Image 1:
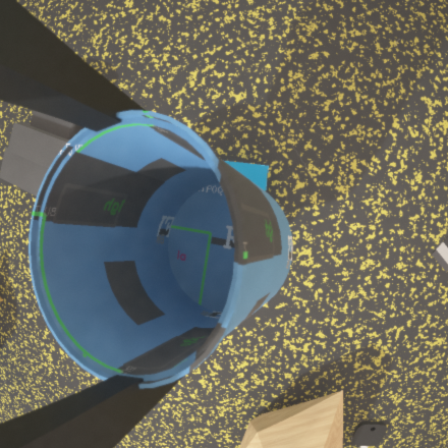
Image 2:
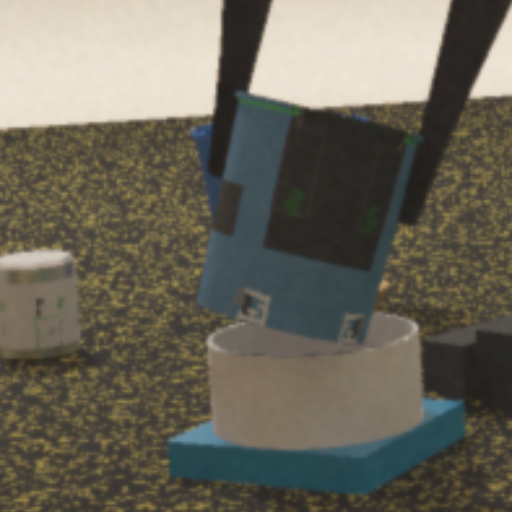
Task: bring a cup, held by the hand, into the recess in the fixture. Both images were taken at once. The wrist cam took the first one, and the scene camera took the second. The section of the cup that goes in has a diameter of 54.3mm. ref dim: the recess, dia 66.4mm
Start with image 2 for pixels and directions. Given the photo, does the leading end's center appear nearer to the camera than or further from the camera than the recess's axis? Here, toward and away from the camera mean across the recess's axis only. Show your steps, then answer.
Image 2: leading end at x=280, y=322, recess at x=312, y=333
Image 1: leading end at x=225, y=247, recess at x=172, y=240
Let g be the gap along the axis, d the offset away from image 2's camera, and s the offset to the right in image 2
s ≈ -10.1 mm
In image 2 it looks 3.9 mm out along the axis: 0.98 g + 0.2 d = 3.9
In image 1 it looks -15.2 mm out along the axis: 0.4 g + 0.9 d - 0.18 s = -15.2
Solving: g = 8.6 mm, d = -22.7 mm
Answer: nearer

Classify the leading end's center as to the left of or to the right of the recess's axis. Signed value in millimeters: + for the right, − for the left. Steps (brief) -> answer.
Leading end at x=280, y=322, recess at x=312, y=333
Gap along the axis ≈ 8.7 mm
Pushed straight in, it lands at x=282, y=349
Its miss has a component of 31.5 px to the left
Scale that way ≈ 3.11 px/mm
Offset = 31.5 / 3.11 = 10.1 mm
Answer: -10.1

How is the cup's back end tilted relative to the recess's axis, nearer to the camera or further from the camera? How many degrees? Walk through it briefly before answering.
If it were straight, the cup would be seen about 79° from end-on
It's seen about 85° from end-on
Its back end leans 85 - 79 = 6° further from the camera, so its leading end points nearer to the camera
Answer: 6° further

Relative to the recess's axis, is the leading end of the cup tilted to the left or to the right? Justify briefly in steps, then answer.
Leading end at x=280, y=322
50 mm back along its center line: x=318, y=168
If it were straight, that would be at x=270, y=165
The difference has a component of 47.9 px to the right
At about 3.18 px/mm, that's 47.9 / 3.18 = 15.1 mm
Its back end leans asin(15.1 / 50) = 18° that way, so its leading end points to the left
Answer: left
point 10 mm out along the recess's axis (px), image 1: x=164, y=246
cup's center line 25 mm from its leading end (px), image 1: x=196, y=248
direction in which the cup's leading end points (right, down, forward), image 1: [0.35, 0.00, 0.94]
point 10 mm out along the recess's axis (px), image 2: x=310, y=302
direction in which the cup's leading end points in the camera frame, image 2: [-0.24, 0.97, -0.02]
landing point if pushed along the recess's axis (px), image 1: x=228, y=242

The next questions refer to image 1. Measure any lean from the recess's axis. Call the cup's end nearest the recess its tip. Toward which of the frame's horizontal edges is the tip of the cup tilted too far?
Toward the bottom edge

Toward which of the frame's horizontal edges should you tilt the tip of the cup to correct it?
Toward the top edge
